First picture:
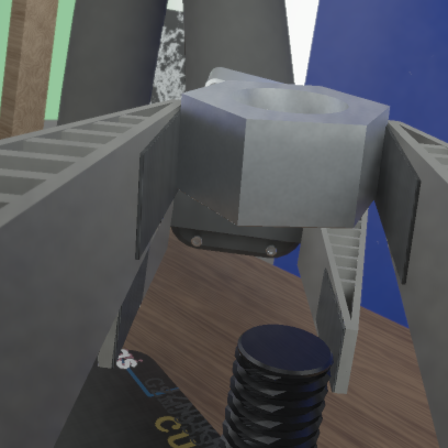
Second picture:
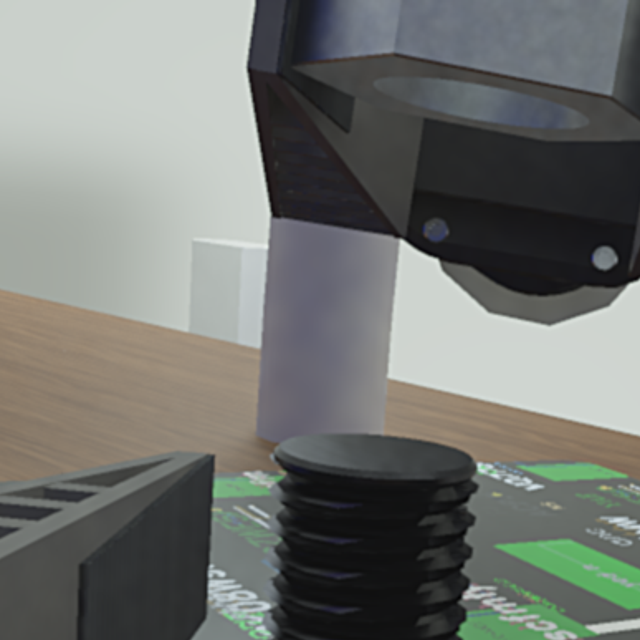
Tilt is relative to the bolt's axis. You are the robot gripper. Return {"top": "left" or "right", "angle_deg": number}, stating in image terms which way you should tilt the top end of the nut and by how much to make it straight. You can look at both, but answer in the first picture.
{"top": "right", "angle_deg": 4}
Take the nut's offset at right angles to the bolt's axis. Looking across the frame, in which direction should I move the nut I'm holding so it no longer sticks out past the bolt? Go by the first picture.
To the right.
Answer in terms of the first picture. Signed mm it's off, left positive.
7 mm
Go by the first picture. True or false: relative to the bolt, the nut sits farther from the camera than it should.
False
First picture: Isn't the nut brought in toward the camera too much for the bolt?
Yes
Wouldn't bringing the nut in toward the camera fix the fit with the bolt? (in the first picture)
No
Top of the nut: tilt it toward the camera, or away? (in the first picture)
Away
